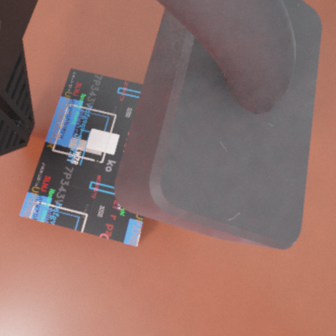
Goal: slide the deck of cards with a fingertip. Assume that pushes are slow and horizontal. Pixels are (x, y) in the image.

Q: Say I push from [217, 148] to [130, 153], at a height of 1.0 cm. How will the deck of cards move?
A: It slides along with almost no turn.
